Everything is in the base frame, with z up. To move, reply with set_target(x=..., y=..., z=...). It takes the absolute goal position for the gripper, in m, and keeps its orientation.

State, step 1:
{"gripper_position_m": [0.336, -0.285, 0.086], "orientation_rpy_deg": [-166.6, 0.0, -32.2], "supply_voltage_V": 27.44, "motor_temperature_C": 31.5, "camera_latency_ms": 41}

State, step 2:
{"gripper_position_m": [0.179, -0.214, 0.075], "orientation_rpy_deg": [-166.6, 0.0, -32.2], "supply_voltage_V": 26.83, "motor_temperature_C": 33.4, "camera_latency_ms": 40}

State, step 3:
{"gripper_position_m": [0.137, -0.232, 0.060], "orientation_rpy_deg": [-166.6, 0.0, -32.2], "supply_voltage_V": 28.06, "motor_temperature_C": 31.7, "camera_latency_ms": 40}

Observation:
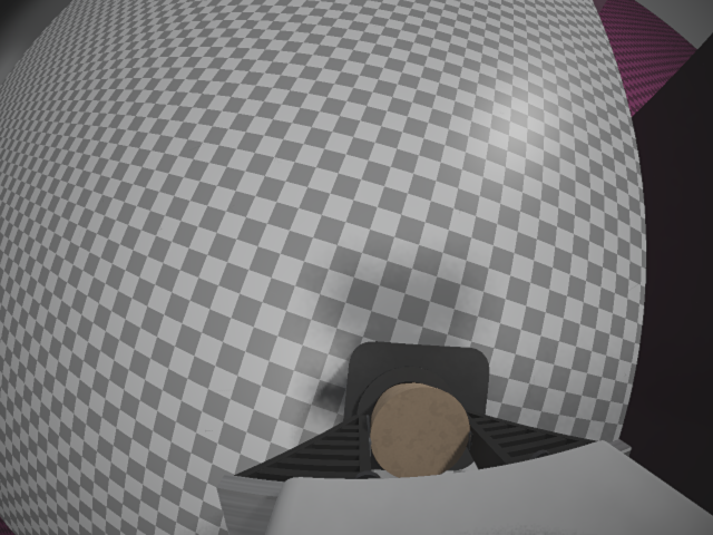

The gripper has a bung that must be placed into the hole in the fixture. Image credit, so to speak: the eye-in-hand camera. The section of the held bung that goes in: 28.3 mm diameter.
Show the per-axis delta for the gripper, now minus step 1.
[-0.199, 0.053, -0.026]

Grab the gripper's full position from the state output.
[0.137, -0.232, 0.060]

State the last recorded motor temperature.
31.7 C

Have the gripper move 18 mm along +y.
set_target(x=0.137, y=-0.214, z=0.060)
